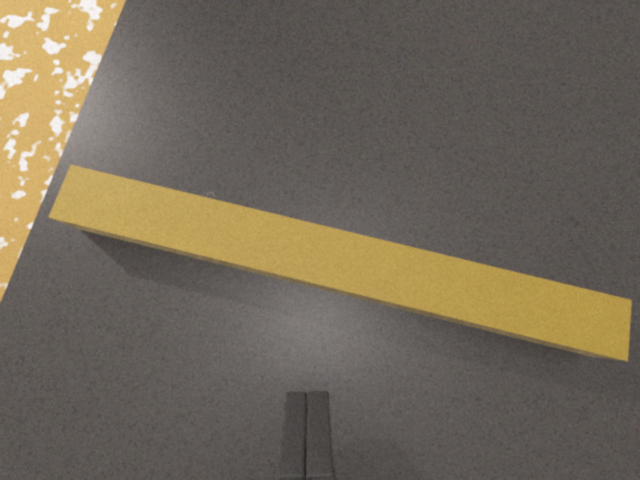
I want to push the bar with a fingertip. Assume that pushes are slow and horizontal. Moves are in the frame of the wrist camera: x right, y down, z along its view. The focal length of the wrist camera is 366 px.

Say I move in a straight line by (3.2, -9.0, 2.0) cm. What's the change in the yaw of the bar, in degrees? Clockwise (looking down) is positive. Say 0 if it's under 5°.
-24

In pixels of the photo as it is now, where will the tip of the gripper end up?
(395, 147)
